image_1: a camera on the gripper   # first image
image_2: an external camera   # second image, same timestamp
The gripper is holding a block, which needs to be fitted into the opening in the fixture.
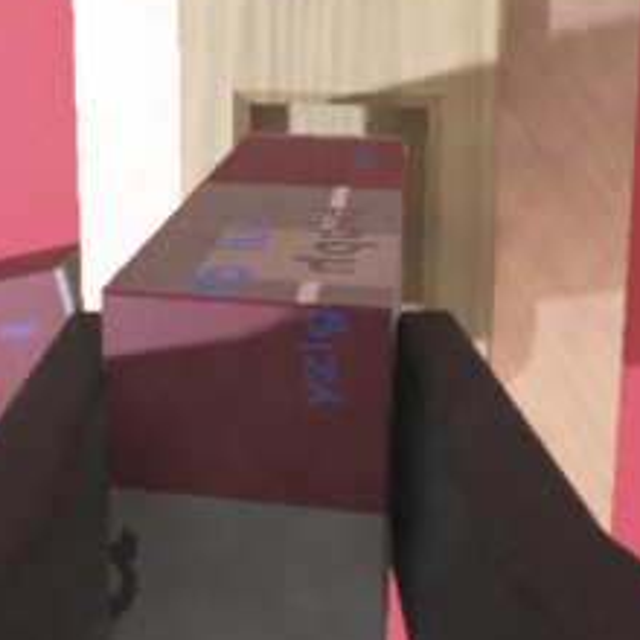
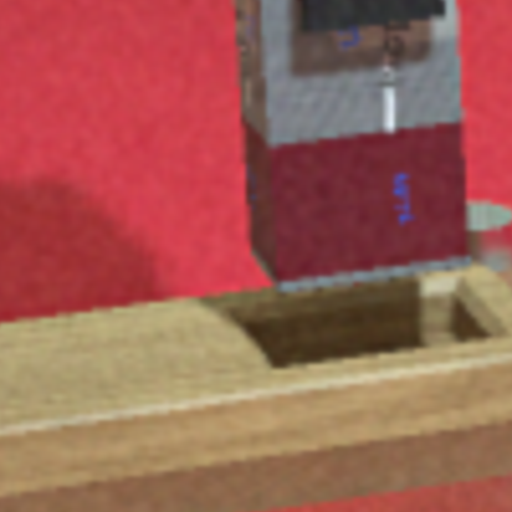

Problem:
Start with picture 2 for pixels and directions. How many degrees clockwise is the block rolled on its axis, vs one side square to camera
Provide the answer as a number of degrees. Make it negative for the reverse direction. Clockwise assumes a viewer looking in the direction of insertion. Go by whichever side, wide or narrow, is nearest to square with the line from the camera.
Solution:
-14
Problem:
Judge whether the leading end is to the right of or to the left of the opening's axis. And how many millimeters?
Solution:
1 mm left
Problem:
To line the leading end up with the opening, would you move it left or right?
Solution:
right
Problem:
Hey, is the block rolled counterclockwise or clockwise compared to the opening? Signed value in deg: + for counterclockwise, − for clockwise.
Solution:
0
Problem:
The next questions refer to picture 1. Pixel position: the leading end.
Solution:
(324, 260)
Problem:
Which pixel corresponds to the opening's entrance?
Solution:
(334, 240)
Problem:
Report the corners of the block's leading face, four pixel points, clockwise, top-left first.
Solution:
(248, 131), (405, 137), (399, 386), (249, 374)
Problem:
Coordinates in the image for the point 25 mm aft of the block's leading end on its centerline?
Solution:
(297, 347)
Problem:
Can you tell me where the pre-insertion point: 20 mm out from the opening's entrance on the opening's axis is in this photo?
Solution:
(316, 296)
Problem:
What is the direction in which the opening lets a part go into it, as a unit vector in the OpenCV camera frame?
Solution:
[0.18, -0.15, 0.97]
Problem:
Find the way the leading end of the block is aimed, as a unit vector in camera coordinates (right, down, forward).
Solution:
[0.17, -0.15, 0.97]
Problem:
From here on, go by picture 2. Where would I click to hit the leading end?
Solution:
(359, 261)
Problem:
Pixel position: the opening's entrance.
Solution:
(367, 321)
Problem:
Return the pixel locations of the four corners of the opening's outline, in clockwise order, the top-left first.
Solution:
(241, 310), (452, 280), (496, 332), (276, 363)
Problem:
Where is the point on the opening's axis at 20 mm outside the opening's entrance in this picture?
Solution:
(360, 203)
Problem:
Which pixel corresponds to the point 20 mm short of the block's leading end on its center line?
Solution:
(352, 142)
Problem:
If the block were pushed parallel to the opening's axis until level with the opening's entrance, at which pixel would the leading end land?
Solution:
(362, 322)
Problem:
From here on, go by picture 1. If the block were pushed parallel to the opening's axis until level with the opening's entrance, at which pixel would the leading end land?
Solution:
(333, 234)
